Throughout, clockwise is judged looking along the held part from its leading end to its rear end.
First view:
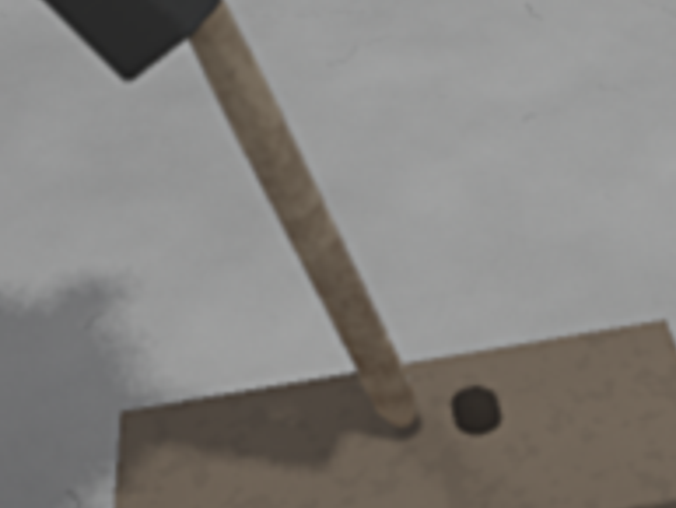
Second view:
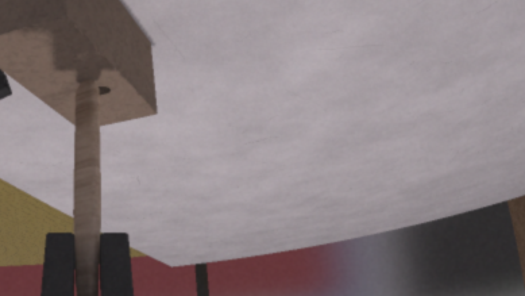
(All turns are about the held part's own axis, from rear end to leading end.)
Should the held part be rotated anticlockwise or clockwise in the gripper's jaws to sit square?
Anticlockwise
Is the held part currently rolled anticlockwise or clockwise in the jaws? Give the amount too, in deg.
29 degrees clockwise
